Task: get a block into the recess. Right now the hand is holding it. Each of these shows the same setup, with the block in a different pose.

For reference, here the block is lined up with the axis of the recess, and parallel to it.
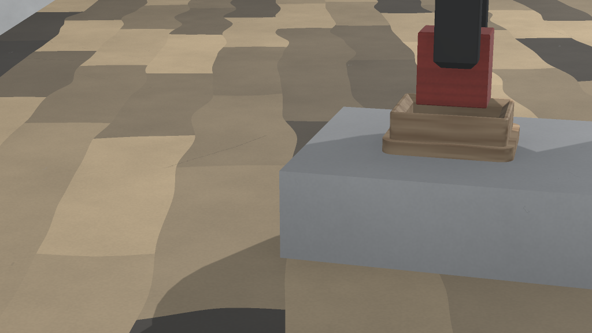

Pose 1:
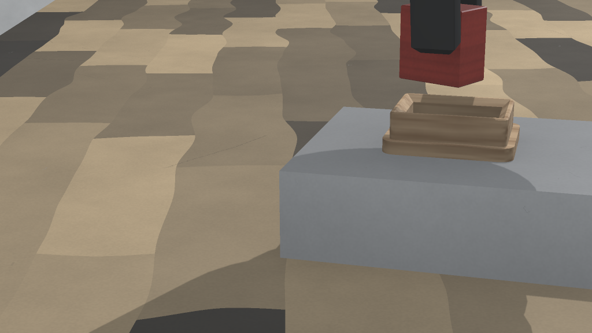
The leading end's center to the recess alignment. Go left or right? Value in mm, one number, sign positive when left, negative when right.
-3.8
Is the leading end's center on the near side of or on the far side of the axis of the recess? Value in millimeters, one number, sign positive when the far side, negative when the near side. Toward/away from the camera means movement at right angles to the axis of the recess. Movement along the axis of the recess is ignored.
-3.9
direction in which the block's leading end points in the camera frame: [0.01, 0.96, 0.29]

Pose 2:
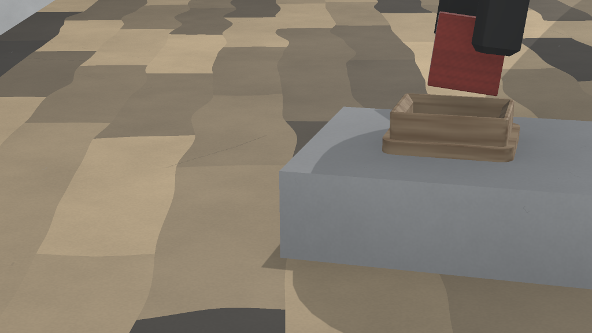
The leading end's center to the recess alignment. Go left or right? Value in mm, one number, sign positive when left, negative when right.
+2.1
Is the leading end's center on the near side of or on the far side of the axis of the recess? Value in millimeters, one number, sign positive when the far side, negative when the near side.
+3.8
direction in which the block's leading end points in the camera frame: [-0.14, 0.97, 0.21]
